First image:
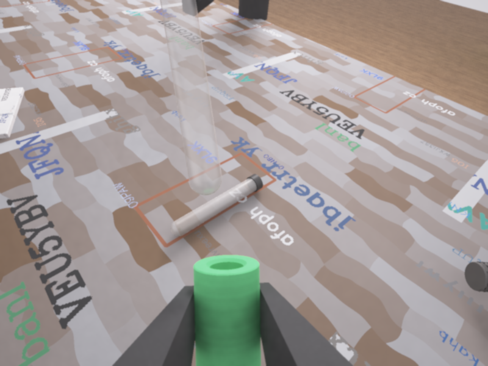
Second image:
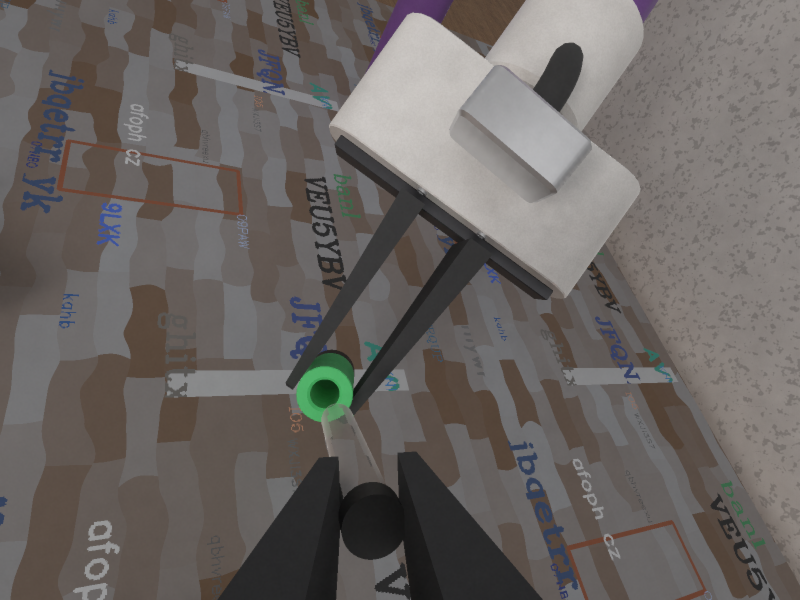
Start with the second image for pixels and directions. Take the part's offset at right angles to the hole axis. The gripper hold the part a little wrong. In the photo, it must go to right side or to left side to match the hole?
Left side
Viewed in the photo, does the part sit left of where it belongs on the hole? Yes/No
No
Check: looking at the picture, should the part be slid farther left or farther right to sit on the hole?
Farther left
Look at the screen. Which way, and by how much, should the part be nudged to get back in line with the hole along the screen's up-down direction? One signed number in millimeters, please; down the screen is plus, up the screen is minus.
-2.1 mm
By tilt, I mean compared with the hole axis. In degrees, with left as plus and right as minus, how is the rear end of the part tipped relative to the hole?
-8°
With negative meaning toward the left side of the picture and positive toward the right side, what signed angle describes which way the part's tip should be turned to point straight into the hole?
+8°
